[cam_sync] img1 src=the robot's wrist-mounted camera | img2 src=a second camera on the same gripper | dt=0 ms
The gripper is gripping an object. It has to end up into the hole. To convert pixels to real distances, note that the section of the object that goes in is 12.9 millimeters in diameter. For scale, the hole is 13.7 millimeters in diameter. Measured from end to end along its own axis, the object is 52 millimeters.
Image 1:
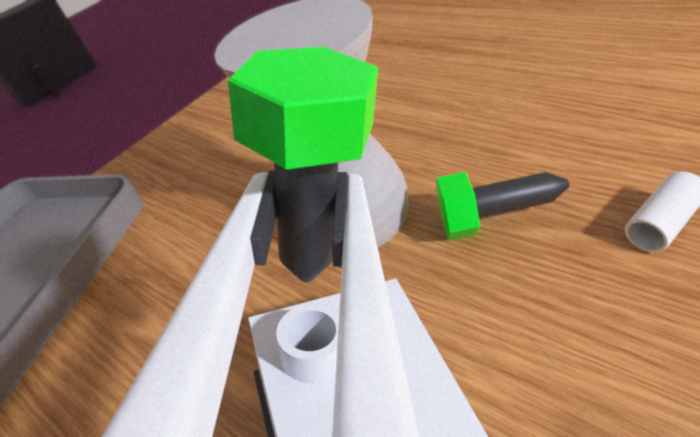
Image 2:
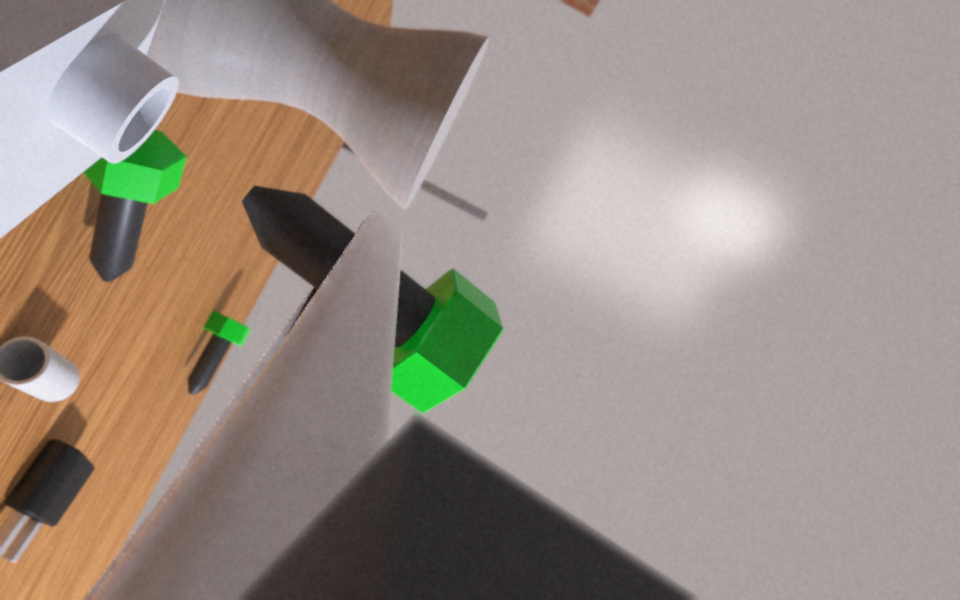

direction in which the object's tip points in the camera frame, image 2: [-0.74, -0.60, -0.31]
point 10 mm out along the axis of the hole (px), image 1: (308, 305)
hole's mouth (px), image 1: (311, 330)
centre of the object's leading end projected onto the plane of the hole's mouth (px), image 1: (311, 330)
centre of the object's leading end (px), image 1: (306, 276)
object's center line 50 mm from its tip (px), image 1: (306, 80)
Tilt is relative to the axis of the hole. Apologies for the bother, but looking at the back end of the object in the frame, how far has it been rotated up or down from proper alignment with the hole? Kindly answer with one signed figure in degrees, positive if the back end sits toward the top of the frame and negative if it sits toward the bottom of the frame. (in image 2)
-2°
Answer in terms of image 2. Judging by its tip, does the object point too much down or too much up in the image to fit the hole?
up
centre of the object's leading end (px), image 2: (248, 193)
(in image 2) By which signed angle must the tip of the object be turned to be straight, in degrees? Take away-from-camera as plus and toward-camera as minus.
+2°
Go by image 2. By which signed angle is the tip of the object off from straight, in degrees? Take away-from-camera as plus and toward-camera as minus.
-2°
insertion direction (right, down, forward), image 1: [0.00, 0.77, 0.63]
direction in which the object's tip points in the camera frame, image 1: [-0.06, 0.78, 0.62]
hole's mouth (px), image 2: (144, 120)
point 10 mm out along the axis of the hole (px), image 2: (196, 156)
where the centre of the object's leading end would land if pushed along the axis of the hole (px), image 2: (144, 120)
